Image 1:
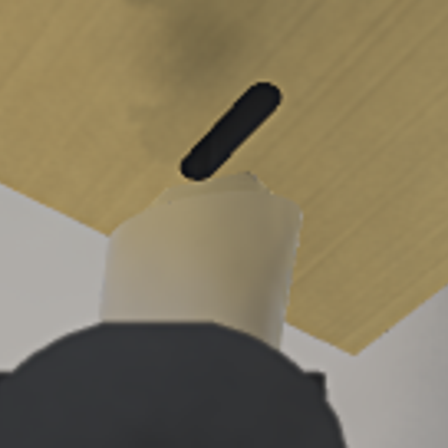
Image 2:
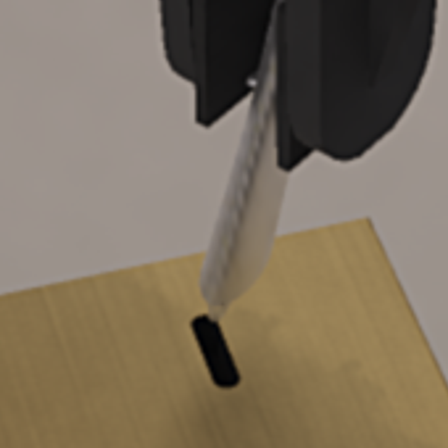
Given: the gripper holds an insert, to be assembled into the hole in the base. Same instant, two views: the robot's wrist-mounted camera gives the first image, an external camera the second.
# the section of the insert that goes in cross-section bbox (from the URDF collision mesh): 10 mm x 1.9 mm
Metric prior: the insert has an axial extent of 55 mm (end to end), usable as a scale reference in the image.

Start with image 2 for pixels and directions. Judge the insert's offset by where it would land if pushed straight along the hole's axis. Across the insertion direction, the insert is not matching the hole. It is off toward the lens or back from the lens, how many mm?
Back from the lens, 1.0 mm.

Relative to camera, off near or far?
Far

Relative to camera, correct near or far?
Near

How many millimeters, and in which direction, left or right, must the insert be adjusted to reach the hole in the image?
1.3 mm, left

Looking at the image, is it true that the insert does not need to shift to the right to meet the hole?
Yes

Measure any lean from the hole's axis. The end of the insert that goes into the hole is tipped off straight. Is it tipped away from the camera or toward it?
away

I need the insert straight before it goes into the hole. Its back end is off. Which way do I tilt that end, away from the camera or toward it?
Away from the camera.

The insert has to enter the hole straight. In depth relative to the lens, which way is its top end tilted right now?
Toward the lens

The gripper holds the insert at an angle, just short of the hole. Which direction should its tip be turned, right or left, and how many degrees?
Right, 12 degrees

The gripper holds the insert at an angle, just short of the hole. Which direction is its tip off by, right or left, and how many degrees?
Left, 12 degrees

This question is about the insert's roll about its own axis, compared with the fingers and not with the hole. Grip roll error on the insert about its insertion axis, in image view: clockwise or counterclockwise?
counterclockwise

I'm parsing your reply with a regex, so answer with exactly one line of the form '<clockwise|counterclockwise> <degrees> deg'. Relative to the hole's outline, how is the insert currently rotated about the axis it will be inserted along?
clockwise 38 deg

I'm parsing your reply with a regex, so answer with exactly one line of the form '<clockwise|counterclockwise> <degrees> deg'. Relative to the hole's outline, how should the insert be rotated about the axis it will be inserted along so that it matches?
counterclockwise 38 deg

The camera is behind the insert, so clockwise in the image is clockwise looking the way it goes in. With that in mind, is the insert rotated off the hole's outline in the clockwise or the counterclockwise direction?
It's rotated off in the clockwise direction.
